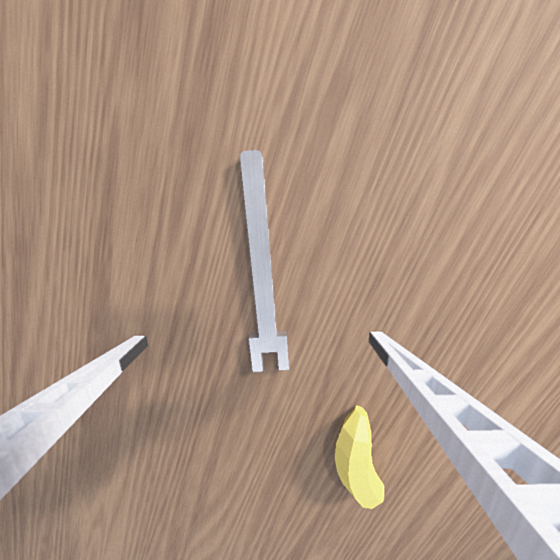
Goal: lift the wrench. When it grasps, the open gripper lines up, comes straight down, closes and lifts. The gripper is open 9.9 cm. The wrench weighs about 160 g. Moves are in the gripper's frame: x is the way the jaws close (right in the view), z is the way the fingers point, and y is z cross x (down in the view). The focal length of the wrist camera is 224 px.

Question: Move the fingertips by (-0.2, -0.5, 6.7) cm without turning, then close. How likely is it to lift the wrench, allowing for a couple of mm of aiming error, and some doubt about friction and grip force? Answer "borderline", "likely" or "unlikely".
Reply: borderline

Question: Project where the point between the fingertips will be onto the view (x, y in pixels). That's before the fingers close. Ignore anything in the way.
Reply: (262, 283)

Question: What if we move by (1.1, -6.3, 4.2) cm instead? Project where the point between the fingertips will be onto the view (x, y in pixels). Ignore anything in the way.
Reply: (279, 196)

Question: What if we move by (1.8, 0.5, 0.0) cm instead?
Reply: (297, 346)

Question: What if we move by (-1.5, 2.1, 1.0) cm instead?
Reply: (233, 364)

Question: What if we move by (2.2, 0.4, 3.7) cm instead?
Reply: (299, 311)

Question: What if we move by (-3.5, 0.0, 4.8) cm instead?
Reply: (211, 300)

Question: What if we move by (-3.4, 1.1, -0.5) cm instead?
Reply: (181, 368)

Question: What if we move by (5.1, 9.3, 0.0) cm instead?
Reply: (354, 482)

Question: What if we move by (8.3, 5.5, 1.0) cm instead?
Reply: (410, 412)
